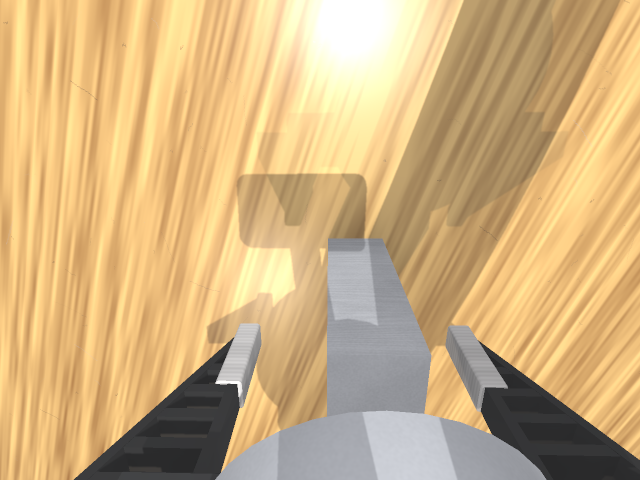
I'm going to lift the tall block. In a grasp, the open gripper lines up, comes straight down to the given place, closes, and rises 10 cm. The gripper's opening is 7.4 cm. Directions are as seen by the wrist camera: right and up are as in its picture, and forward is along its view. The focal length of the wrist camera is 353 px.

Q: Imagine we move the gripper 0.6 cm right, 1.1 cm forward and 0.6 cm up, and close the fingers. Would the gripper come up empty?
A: No

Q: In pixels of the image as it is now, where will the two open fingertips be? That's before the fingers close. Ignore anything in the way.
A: (278, 314) and (450, 316)

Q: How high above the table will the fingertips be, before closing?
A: 5.0 cm
